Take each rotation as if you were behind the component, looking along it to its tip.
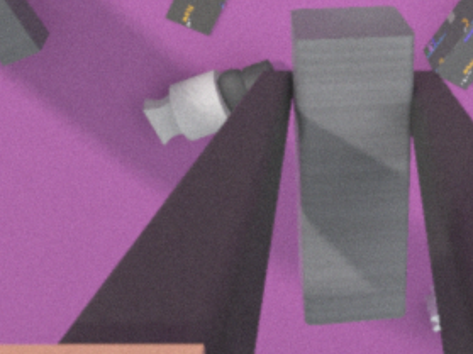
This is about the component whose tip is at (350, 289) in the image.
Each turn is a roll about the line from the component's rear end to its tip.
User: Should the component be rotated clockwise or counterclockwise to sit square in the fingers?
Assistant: Clockwise
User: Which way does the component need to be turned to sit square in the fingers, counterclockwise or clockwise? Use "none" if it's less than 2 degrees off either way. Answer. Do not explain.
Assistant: Clockwise
